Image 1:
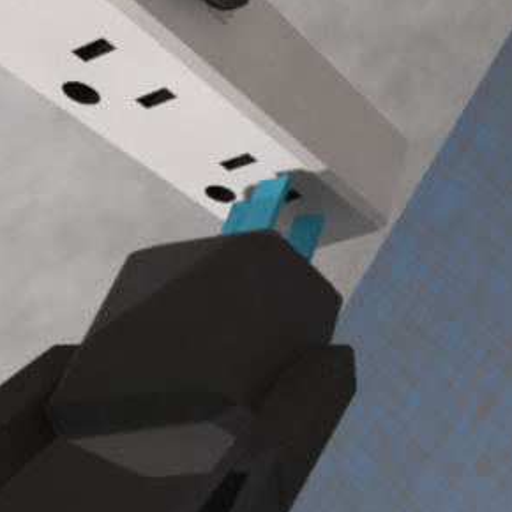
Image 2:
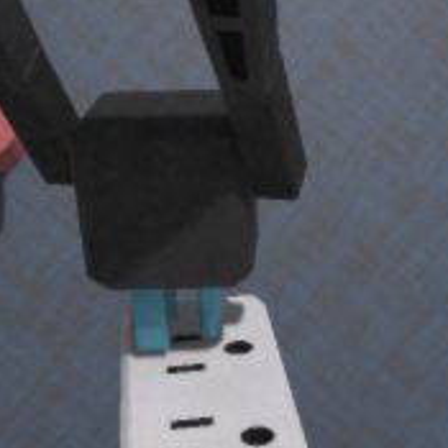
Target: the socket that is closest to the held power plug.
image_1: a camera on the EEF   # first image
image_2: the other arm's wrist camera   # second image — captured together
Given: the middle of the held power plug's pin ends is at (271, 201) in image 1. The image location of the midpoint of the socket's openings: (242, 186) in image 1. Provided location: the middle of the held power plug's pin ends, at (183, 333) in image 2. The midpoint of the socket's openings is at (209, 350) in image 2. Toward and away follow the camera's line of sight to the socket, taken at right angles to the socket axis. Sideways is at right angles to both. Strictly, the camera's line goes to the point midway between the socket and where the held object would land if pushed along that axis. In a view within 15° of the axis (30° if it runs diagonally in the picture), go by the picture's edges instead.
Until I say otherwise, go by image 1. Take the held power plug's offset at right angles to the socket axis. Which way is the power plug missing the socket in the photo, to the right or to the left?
It's missing it to the right.
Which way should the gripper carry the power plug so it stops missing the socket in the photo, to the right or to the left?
It should carry it to the left.
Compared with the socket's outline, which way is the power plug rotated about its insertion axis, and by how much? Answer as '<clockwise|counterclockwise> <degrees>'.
clockwise 10
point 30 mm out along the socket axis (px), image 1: (180, 325)
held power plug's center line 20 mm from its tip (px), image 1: (235, 290)
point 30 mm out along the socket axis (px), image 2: (198, 212)
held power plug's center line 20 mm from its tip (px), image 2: (175, 243)
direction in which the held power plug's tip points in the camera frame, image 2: [0.02, 0.89, 0.45]
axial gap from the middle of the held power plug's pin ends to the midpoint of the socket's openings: 2 mm
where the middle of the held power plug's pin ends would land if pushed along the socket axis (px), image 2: (184, 343)
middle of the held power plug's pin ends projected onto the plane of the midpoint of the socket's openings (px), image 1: (275, 192)
